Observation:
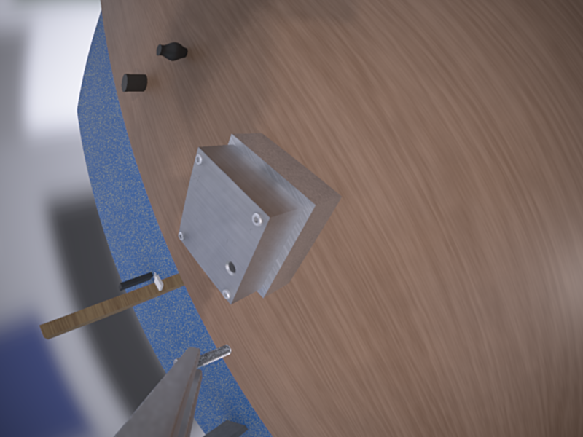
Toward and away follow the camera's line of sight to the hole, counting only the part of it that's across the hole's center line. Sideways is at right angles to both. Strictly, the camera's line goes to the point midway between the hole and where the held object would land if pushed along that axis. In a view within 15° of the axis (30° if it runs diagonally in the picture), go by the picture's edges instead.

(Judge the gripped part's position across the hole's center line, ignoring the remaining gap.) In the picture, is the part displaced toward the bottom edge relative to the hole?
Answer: Yes
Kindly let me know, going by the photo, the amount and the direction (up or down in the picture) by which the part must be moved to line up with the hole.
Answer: Up, 41 mm
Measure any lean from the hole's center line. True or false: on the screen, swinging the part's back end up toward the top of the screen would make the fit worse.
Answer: True
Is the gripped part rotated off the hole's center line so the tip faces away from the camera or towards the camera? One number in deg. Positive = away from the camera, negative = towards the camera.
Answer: 6
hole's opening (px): [230, 268]
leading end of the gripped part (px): [228, 349]
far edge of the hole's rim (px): [227, 270]
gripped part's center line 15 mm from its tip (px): [206, 358]
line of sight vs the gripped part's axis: 59°
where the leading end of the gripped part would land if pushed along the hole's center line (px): [257, 330]
